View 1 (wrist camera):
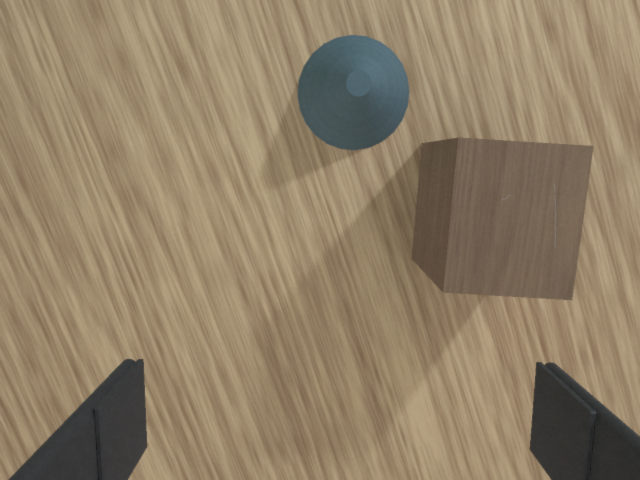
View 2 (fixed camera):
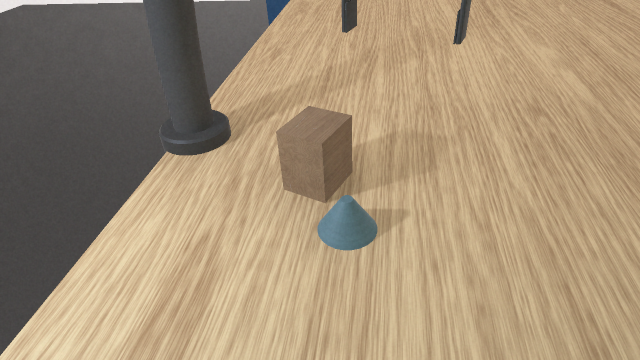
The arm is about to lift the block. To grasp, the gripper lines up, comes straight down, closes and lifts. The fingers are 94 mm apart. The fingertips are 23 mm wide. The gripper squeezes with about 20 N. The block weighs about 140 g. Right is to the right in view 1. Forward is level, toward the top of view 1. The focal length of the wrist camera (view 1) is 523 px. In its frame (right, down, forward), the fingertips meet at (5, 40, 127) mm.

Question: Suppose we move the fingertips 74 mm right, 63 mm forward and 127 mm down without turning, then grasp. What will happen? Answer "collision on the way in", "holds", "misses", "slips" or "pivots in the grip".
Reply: holds
